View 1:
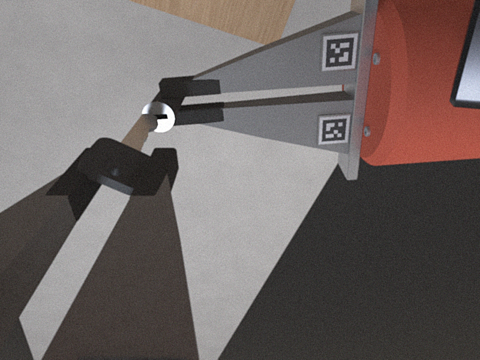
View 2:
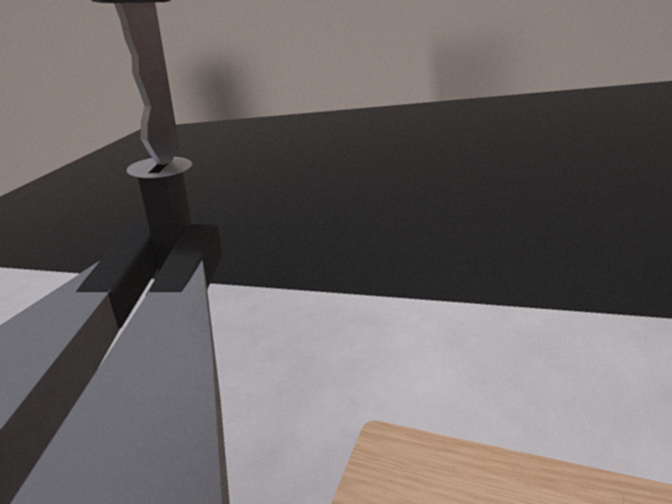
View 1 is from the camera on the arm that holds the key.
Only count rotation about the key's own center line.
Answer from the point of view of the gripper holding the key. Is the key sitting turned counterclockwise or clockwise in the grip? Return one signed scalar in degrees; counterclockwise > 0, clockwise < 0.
-28.7
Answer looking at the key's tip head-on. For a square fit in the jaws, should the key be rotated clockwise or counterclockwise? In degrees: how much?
Clockwise, 28.7°
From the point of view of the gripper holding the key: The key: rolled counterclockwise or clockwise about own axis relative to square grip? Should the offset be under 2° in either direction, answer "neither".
Clockwise
